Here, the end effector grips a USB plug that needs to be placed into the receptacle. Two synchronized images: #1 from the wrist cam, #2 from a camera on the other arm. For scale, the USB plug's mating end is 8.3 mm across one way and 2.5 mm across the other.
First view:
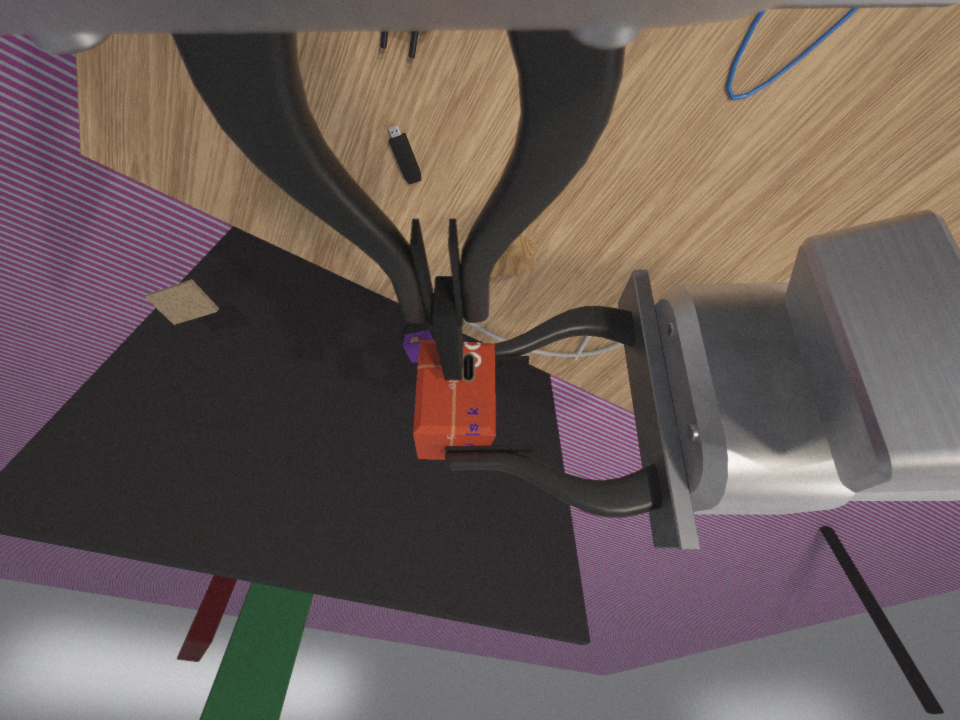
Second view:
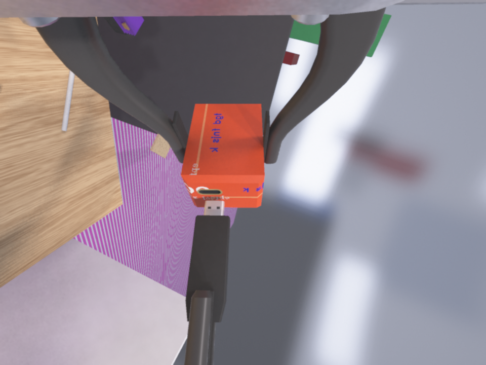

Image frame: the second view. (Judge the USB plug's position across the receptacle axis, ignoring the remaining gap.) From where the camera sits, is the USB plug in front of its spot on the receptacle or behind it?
behind
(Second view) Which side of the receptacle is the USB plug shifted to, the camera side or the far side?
The far side, 3.9 mm.
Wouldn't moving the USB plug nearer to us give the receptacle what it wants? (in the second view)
Yes
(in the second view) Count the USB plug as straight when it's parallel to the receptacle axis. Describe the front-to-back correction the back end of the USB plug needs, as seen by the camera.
Leaning toward the camera
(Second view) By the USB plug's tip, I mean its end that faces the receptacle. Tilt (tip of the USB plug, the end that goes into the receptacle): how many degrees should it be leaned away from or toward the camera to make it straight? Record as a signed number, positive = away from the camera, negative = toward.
6°
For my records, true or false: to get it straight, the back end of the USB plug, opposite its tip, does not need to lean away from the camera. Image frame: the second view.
True
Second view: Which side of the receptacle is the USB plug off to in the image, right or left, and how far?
Right, 2.5 mm
